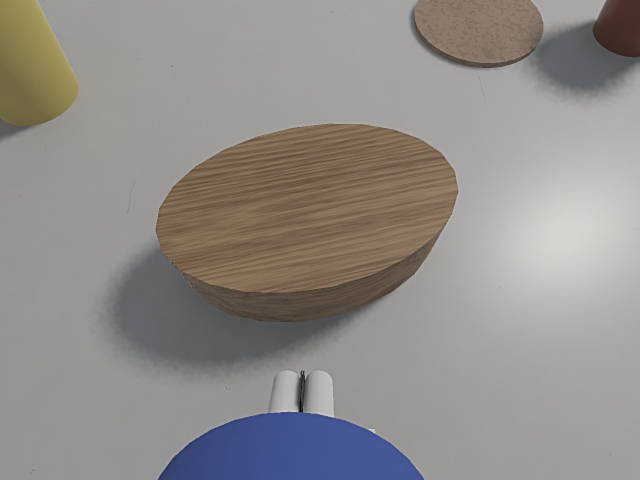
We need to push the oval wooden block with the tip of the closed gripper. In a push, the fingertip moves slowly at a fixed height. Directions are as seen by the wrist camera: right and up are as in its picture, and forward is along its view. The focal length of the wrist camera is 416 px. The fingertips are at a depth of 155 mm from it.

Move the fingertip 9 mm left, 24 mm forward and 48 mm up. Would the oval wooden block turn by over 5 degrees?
Yes

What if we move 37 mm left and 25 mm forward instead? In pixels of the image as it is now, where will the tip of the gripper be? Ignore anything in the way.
(220, 369)
